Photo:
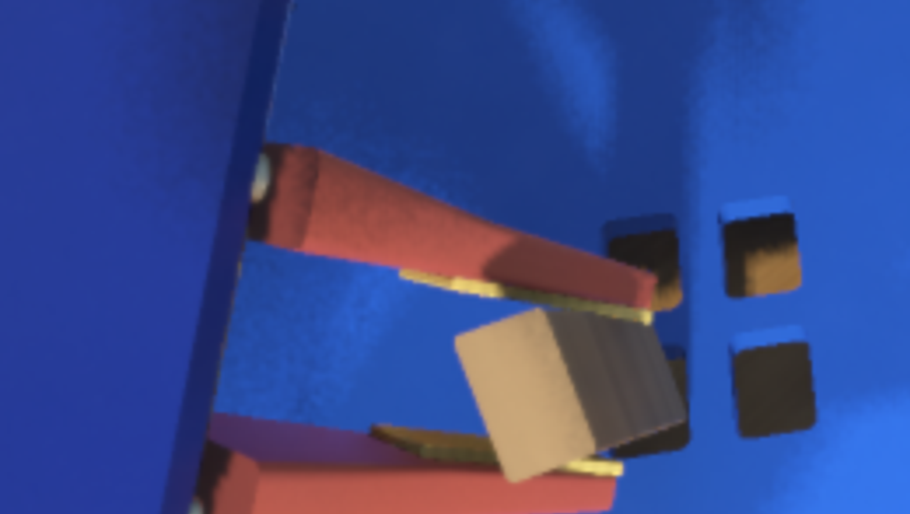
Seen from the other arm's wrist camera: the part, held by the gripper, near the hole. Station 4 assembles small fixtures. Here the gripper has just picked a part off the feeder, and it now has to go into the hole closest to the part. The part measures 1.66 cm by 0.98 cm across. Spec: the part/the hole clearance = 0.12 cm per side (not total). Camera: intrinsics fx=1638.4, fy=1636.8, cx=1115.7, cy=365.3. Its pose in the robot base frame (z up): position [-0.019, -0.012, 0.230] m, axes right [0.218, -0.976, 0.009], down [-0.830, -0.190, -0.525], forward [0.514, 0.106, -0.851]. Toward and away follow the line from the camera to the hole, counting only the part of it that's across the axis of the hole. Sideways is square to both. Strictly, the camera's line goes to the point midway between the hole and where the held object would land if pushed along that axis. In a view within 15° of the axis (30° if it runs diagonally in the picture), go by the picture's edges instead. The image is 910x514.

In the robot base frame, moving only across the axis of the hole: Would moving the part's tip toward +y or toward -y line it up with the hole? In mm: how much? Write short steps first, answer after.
Move to the right ≈ 0.0 mm, along [0.66, -0.75, 0.00]
Move further from the camera ≈ 0.0 mm, along [0.75, 0.66, 0.00]
y: 0.0 × -0.75 + 0.0 × 0.66 = 0.0 mm
Answer: 0.0 mm
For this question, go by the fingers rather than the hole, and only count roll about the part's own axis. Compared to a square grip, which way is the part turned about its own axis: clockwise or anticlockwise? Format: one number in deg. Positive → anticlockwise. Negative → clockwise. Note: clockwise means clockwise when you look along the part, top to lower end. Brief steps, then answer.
Across its lower end, its midline runs from x=616, y=324 to x=656, y=431
Square in the fingers, that would run from x=647, y=322 to x=625, y=434
So it's rolled about 31° anticlockwise
Answer: 31
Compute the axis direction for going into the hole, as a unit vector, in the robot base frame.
[0.00, 0.00, -1.00]
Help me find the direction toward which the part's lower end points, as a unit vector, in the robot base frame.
[0.50, 0.22, -0.84]
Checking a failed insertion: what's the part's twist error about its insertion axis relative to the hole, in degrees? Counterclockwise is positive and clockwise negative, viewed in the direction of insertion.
11°
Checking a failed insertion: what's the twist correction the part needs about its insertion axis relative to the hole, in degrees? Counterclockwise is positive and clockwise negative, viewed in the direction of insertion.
-11°
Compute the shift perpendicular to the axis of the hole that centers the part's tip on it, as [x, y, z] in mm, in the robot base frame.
[0.0, 0.0, 0.0]
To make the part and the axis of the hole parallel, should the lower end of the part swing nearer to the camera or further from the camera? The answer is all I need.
nearer
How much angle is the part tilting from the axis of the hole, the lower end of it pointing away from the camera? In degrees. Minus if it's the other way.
32
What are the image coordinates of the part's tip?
x=636, y=378
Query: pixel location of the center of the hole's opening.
x=647, y=400
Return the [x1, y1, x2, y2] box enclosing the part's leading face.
[583, 313, 689, 443]
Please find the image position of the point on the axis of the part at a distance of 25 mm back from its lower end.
x=602, y=383
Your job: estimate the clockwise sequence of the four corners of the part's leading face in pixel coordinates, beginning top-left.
x=583, y=336, x=648, y=313, x=689, y=419, x=624, y=443
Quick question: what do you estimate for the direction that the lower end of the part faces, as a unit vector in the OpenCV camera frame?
[-0.11, -0.02, 0.99]
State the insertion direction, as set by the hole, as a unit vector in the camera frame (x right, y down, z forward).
[-0.01, 0.53, 0.85]
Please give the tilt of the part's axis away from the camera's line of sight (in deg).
10°
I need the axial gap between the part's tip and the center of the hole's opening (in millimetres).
6.5 mm
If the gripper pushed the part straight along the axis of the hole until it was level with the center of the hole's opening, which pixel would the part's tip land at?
x=646, y=400
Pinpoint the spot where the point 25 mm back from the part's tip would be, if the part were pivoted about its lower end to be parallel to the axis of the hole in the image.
x=591, y=280
